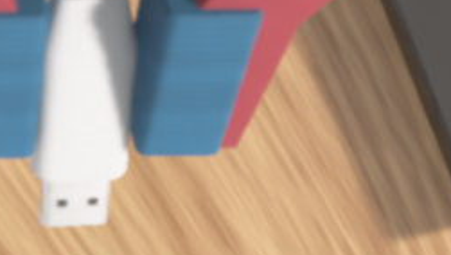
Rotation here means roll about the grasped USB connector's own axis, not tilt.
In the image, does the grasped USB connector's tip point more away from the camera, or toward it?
Away

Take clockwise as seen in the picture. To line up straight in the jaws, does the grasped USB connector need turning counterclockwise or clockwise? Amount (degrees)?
Clockwise, 5°

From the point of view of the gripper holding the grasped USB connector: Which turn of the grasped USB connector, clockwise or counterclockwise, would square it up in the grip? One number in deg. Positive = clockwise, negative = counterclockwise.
5

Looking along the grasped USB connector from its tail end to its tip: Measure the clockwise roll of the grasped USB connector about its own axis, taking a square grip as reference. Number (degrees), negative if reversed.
-5
